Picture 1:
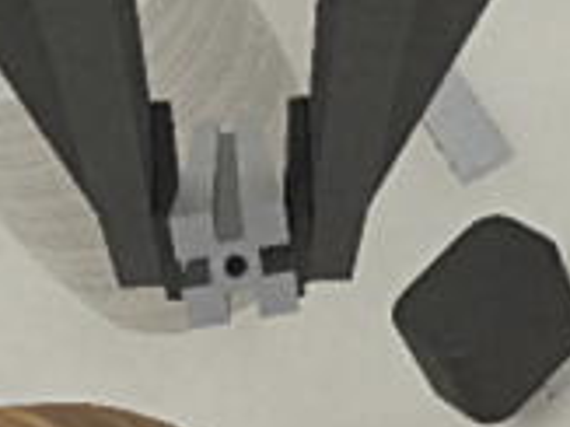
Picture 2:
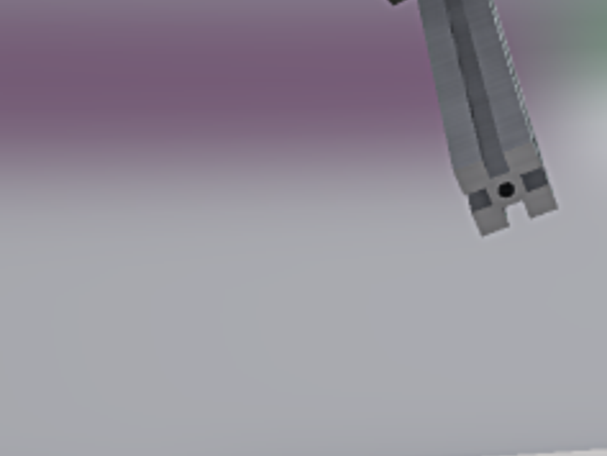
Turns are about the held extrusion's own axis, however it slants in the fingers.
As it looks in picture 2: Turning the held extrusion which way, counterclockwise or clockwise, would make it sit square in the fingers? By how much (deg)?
8° counterclockwise
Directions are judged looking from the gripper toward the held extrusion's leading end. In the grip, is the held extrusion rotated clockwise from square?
No
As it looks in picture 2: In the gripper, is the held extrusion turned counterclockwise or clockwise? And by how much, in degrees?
8° clockwise
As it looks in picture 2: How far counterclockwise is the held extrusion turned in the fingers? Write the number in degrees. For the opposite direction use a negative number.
-8
